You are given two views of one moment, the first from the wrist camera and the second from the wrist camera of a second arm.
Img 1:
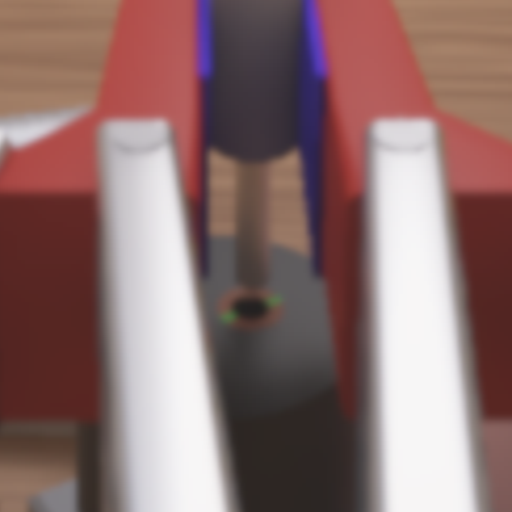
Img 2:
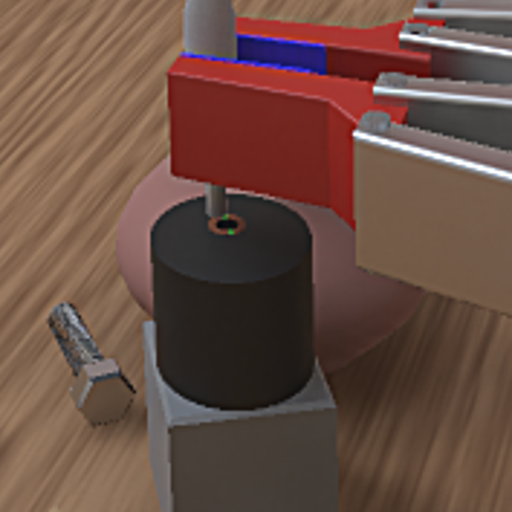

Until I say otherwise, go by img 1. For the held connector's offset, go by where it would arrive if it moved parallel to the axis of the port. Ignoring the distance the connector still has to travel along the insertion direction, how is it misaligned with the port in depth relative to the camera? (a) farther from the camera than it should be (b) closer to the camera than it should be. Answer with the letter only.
a
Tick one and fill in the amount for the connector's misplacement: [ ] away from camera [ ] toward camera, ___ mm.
Away from camera, 2 mm
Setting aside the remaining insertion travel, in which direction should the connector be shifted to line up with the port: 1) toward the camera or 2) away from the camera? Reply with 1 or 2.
1
